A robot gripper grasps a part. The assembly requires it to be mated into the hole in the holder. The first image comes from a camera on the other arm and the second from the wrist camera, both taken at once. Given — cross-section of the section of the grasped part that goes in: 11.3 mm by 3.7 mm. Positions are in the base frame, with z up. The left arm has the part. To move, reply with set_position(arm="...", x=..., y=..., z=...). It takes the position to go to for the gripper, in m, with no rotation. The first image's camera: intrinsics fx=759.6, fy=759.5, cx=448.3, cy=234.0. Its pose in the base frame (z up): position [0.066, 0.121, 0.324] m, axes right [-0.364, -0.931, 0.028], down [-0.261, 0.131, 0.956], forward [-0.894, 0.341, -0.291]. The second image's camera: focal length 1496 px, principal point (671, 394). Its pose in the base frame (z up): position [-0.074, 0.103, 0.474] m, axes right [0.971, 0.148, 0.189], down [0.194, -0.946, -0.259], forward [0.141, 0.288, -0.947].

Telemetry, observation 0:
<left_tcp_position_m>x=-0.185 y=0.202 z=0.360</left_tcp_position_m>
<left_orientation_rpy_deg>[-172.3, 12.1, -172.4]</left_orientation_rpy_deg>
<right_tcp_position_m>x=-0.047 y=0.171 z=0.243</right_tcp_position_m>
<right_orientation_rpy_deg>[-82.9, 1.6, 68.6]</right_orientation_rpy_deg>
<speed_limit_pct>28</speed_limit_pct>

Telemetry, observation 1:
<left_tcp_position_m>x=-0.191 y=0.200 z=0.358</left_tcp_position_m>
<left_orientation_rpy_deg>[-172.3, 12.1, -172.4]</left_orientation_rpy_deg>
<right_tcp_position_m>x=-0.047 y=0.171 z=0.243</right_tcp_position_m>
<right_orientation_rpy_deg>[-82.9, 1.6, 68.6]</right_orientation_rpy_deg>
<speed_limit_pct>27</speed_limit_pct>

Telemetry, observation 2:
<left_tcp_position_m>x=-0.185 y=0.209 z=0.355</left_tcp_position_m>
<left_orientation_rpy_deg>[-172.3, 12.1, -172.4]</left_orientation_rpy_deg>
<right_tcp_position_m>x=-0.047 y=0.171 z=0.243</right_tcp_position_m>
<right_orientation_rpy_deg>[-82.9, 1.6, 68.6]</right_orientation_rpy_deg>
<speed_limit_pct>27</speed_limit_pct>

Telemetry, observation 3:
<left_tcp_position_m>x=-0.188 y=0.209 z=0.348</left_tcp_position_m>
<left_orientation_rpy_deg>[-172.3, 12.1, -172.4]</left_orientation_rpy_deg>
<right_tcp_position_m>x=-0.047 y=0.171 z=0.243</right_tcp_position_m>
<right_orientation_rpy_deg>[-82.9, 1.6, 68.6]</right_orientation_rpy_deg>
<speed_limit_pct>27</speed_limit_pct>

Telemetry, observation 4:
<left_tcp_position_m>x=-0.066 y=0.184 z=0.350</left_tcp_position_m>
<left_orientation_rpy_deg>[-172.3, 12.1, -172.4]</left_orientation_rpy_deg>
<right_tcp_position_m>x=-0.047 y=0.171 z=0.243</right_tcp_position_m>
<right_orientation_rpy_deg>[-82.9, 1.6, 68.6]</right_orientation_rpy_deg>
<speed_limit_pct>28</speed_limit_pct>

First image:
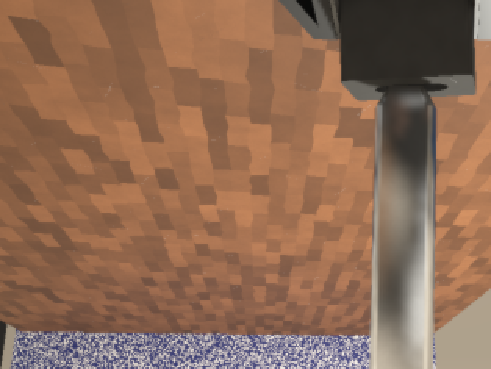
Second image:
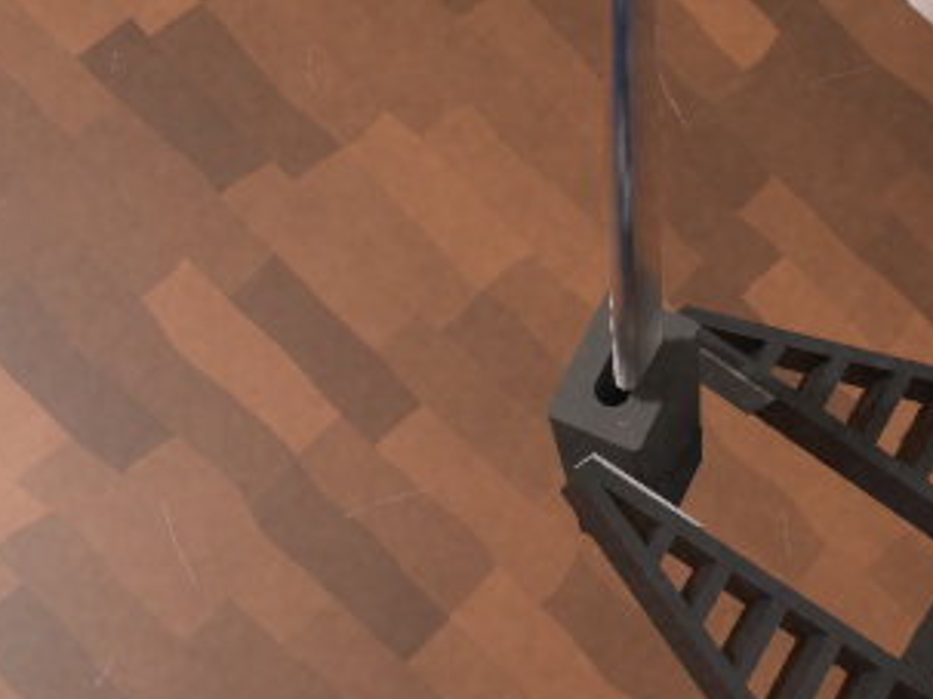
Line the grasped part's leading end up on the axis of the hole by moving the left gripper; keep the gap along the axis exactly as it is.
set_position(arm="left", x=-0.068, y=0.184, z=0.349)

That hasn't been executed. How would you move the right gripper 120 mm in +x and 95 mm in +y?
set_position(arm="right", x=0.073, y=0.266, z=0.243)
